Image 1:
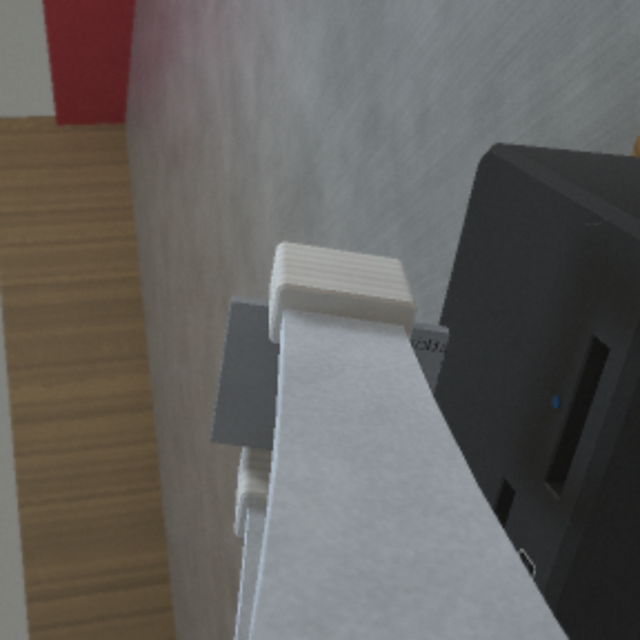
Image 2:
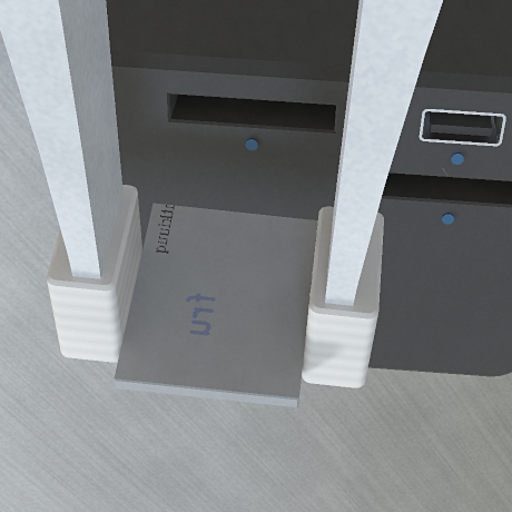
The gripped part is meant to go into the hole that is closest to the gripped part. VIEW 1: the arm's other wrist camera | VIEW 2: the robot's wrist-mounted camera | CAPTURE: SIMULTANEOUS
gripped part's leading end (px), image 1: [429, 400]
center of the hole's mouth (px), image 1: [574, 419]
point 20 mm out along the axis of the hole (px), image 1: [456, 418]
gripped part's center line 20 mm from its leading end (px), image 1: [299, 382]
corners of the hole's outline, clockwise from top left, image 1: [592, 336], [608, 349], [558, 498], [544, 482]
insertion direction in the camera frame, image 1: [0.96, 0.03, 0.27]
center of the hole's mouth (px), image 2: [252, 113]
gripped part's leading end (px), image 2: [235, 216]
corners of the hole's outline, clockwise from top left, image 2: [169, 94], [336, 106], [334, 131], [170, 120]
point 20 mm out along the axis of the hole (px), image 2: [239, 178]
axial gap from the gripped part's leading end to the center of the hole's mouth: 22 mm
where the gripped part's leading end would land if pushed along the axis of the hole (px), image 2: [250, 140]
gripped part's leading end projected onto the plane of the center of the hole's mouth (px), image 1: [560, 402]
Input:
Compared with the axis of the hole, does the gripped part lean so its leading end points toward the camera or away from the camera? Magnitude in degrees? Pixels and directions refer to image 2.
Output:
toward, 13 degrees
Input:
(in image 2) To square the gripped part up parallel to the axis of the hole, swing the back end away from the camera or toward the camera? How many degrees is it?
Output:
toward, 13 degrees
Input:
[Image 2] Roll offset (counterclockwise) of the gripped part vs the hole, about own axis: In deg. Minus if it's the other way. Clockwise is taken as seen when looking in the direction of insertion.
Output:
-2
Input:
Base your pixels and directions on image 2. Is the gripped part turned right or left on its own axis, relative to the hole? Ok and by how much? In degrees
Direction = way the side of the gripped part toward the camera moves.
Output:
right, 2 degrees
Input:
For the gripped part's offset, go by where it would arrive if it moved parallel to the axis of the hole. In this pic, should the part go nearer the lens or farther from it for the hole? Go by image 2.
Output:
Nearer
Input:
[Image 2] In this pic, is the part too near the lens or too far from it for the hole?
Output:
Too far
